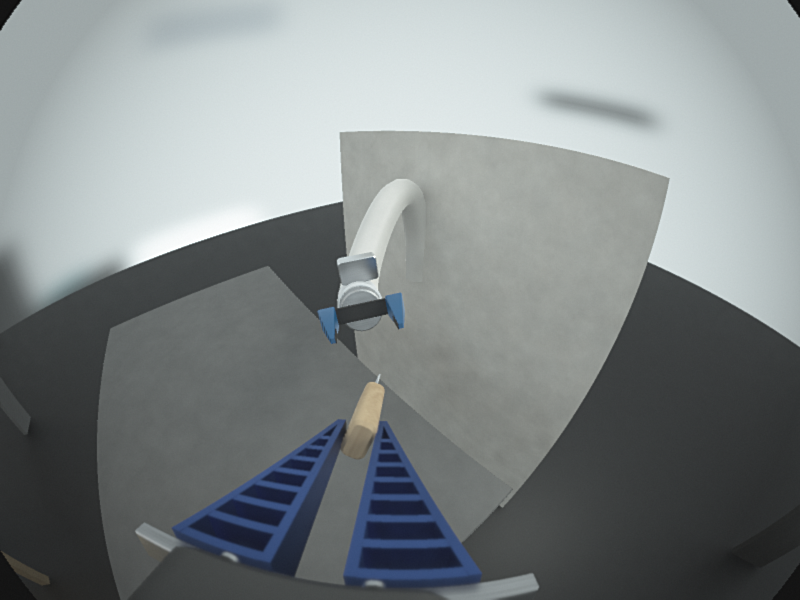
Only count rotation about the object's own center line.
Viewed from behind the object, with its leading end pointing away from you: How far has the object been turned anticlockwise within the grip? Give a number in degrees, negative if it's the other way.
-25.1
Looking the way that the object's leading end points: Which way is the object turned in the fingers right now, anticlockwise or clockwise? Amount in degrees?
25.1° clockwise
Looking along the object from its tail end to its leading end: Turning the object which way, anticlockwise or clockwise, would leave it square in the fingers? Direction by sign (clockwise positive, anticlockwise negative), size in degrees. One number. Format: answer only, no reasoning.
-25.1
